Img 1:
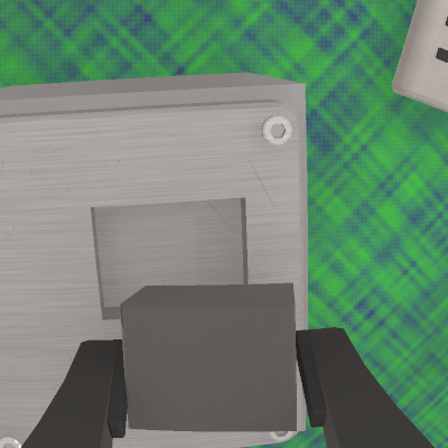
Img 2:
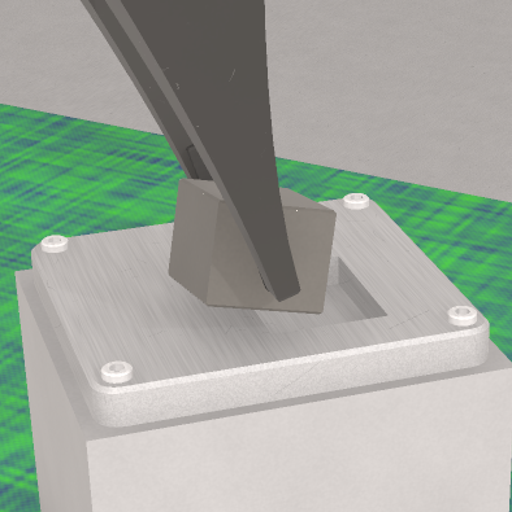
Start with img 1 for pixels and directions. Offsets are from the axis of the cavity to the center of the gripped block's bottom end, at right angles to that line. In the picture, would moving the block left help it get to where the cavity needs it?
Yes
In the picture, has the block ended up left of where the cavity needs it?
No
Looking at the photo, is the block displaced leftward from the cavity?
No
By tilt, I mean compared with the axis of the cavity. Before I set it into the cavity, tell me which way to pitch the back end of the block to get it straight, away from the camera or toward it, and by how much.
Away from the camera by 15°
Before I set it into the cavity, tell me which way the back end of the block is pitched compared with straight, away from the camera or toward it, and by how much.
Toward the camera by 15°
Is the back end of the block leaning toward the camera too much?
Yes
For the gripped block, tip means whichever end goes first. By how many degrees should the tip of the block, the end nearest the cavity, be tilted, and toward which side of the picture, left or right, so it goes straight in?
10° to the left
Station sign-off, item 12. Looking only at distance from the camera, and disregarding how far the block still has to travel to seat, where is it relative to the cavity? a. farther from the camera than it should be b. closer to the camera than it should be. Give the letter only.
a
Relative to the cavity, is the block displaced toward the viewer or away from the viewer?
Away from the viewer
